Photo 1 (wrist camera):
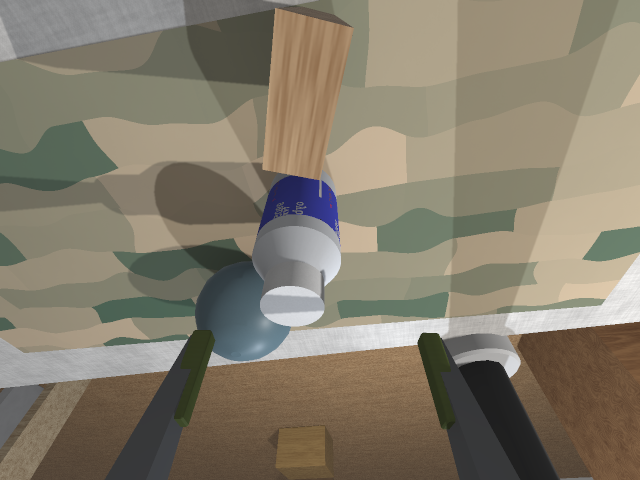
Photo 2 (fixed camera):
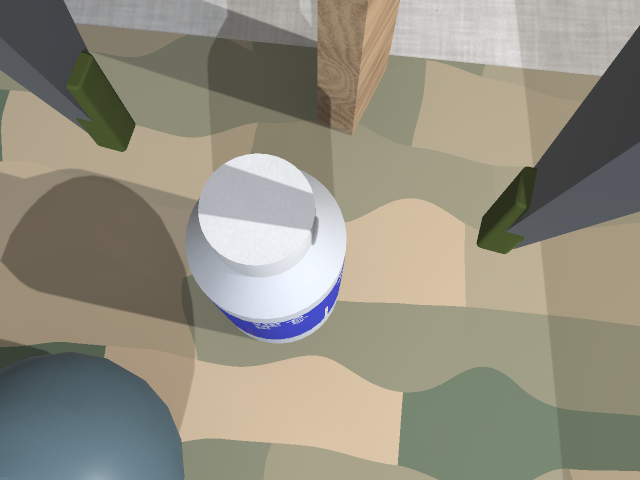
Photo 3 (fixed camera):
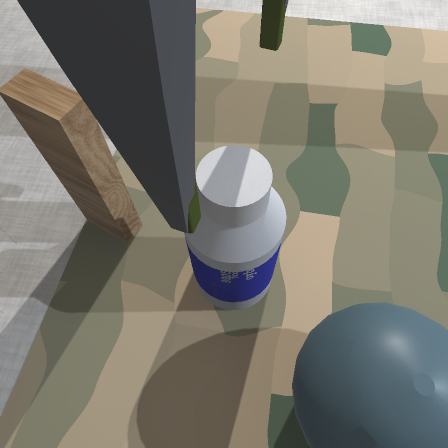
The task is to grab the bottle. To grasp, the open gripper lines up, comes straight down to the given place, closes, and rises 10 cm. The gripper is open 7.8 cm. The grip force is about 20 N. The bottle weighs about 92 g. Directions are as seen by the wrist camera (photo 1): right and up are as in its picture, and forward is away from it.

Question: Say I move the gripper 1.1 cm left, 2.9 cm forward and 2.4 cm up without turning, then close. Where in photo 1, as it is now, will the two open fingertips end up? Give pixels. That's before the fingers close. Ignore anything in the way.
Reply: (214, 265) and (375, 267)

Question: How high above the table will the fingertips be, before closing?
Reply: 7.4 cm

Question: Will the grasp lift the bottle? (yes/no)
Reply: yes

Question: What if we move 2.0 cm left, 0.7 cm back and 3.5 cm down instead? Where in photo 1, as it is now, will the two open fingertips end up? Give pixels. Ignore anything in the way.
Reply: (149, 440) and (368, 442)

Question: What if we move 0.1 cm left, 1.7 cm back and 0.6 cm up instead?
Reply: (189, 334) and (432, 337)
